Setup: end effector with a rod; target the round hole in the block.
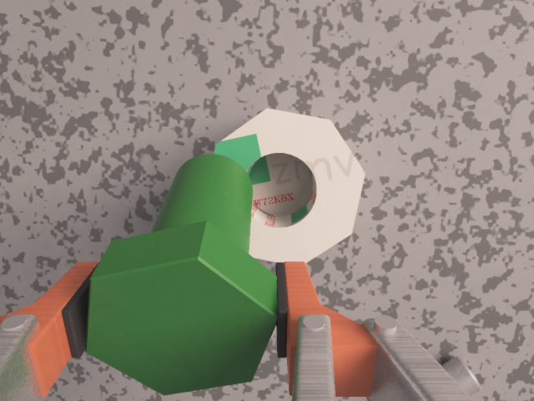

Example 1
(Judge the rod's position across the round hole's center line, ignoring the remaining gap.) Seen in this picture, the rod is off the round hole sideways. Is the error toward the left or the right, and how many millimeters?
Toward the left, 26.1 mm

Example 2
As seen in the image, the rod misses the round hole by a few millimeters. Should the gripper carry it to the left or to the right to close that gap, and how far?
To the right, 26.1 mm

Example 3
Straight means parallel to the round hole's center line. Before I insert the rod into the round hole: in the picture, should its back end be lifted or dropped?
Lifted

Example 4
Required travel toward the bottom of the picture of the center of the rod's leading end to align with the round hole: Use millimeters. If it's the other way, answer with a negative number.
2.0

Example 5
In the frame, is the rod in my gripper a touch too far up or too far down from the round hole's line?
up

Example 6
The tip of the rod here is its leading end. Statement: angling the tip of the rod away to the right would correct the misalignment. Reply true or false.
true

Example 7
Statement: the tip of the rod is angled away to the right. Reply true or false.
false
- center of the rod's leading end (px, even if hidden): (213, 187)
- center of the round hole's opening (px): (278, 190)
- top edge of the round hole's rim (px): (279, 152)
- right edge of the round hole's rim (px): (316, 191)
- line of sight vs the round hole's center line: 7 degrees
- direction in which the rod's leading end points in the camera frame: [0.00, -0.51, 0.86]
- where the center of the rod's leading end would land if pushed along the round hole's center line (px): (217, 185)
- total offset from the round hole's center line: 26.2 mm
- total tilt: 22 degrees
